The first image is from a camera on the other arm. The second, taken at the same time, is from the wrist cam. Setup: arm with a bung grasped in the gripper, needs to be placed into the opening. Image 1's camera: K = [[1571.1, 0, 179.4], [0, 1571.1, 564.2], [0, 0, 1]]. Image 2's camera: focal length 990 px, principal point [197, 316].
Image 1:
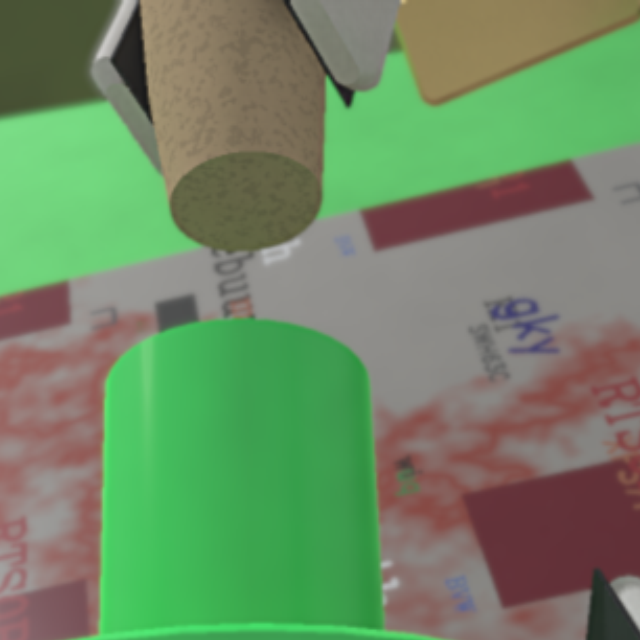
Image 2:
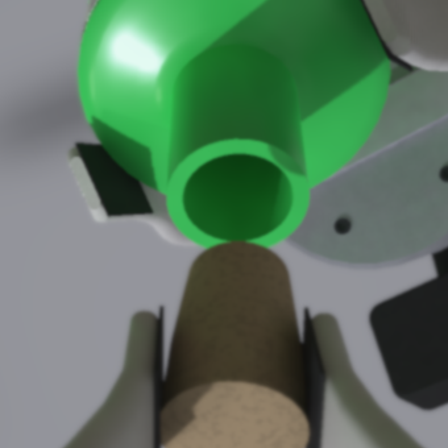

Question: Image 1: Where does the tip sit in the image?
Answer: [245, 204]

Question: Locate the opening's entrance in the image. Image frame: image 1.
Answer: [237, 392]

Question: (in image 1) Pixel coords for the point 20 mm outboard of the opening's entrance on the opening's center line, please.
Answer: [234, 219]

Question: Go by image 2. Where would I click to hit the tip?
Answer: [238, 280]

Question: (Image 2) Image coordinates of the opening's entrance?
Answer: [237, 199]

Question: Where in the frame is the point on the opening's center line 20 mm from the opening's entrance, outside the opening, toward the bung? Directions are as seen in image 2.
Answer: [240, 276]

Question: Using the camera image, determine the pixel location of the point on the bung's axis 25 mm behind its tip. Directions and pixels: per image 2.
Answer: [233, 404]

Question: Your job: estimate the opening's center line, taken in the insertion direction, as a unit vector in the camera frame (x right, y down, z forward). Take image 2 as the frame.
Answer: [0.01, -0.70, 0.71]

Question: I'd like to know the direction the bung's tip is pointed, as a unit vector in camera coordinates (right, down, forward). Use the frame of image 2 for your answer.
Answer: [0.06, -0.70, 0.71]

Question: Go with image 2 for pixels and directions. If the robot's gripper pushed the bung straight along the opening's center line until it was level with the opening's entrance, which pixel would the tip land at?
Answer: [235, 185]

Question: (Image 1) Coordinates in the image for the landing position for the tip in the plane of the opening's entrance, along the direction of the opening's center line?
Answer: [250, 408]

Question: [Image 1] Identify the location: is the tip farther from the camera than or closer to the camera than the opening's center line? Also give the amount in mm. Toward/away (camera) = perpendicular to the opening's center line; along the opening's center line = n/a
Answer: farther, 3 mm

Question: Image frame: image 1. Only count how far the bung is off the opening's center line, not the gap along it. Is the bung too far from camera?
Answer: Yes

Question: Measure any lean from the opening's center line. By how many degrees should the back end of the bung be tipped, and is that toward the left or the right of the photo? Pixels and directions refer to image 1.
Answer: 2.3°, toward the right.

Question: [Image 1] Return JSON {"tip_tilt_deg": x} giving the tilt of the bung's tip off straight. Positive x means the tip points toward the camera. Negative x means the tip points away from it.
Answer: {"tip_tilt_deg": 1.7}
